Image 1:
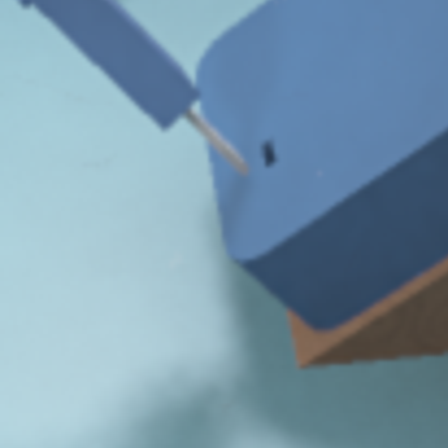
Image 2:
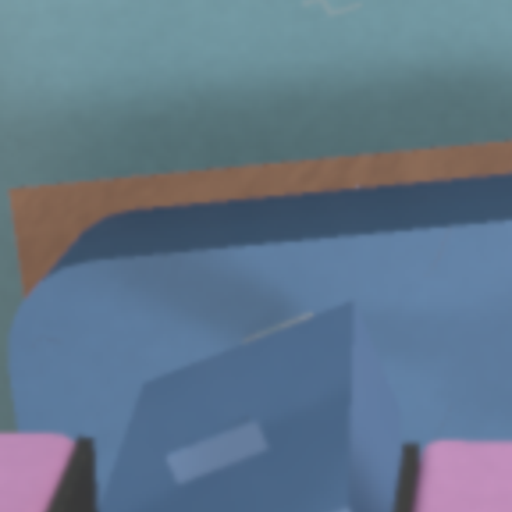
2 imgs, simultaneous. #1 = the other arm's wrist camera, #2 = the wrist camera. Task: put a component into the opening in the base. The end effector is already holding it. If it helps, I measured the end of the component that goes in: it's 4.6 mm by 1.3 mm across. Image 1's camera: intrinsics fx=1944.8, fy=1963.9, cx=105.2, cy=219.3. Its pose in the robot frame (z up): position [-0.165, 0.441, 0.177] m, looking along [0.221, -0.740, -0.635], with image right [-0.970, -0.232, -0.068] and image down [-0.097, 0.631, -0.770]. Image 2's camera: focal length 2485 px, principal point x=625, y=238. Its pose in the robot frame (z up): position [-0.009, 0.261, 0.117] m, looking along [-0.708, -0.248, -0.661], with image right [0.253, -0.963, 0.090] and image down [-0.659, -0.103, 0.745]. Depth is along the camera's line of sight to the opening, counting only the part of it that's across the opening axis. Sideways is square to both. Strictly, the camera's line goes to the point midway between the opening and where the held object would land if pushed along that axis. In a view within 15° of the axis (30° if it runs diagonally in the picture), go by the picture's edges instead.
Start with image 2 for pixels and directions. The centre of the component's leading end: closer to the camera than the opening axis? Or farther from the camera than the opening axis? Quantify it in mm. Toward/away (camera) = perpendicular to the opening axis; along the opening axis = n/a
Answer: 3.2 mm closer
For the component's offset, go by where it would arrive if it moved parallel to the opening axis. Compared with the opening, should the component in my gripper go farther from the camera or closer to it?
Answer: It should go farther from the camera.
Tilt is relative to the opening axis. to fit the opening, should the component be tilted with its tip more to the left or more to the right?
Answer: right
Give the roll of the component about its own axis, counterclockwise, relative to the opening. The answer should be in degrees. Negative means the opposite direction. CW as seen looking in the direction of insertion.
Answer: 16
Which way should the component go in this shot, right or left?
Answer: It should go right.
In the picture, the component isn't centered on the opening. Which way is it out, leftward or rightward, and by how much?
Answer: Leftward, 1.8 mm
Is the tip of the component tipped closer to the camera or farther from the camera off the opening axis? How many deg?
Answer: 1 degree farther
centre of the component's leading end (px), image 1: x=244, y=167
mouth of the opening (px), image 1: x=268, y=153
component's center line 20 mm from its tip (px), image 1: x=145, y=70
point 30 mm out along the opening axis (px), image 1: x=120, y=11
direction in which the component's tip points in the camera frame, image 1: [0.66, 0.59, 0.47]
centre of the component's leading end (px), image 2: x=281, y=332
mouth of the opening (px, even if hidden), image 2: x=294, y=387
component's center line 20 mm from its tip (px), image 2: x=268, y=418
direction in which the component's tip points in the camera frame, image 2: [-0.10, -0.19, 0.98]
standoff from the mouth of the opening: 0.6 mm
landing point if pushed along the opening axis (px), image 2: x=282, y=329
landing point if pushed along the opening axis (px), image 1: x=247, y=170
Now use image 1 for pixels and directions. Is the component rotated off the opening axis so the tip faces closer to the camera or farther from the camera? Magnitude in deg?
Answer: 3 degrees closer
